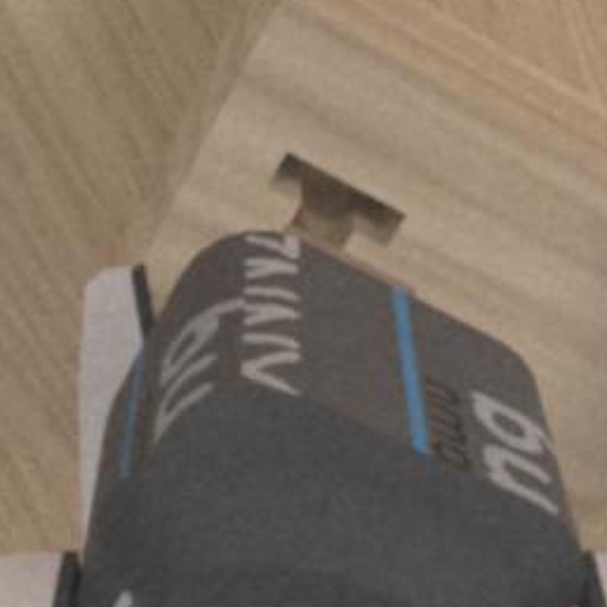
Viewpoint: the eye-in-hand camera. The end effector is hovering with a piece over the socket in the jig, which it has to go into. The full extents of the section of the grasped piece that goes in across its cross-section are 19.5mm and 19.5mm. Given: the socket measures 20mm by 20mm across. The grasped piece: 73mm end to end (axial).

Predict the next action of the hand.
It's lined up and straight, so slide it straight in.
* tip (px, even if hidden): (316, 311)
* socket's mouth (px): (314, 240)
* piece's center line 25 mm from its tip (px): (320, 405)
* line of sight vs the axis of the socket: 25°
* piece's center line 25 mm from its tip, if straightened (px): (318, 406)
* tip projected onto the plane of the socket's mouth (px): (314, 240)
